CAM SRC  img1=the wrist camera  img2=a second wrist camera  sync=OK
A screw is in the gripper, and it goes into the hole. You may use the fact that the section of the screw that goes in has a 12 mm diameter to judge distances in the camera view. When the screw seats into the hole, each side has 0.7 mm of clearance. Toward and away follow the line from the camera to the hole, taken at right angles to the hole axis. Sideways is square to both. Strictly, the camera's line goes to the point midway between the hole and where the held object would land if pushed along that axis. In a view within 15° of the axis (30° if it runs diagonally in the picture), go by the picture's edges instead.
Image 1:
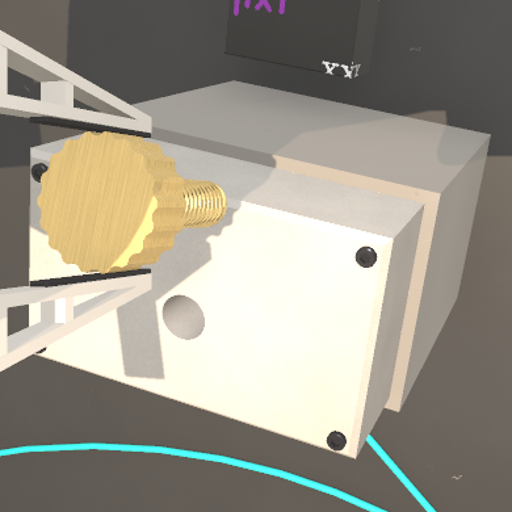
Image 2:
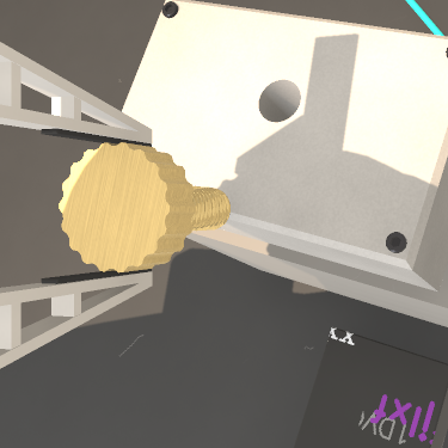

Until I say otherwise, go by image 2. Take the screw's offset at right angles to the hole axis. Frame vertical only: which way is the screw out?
Toward the bottom
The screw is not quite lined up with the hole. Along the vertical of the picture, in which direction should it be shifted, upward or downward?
Upward
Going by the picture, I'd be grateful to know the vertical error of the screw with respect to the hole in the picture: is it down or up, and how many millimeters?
Down, 36 mm
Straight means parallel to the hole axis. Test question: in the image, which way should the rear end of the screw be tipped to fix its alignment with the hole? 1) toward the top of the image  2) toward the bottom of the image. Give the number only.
1
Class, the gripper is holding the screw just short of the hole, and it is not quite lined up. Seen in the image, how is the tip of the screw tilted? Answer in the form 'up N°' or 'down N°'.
up 12°
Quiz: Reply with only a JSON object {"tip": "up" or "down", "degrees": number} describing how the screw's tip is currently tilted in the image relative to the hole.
{"tip": "up", "degrees": 12}
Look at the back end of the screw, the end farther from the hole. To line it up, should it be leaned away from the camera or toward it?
Away
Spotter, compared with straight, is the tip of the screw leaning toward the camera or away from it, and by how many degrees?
Away from the camera, 9°
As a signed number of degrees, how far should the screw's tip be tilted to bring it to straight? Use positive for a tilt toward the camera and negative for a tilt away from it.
+9°
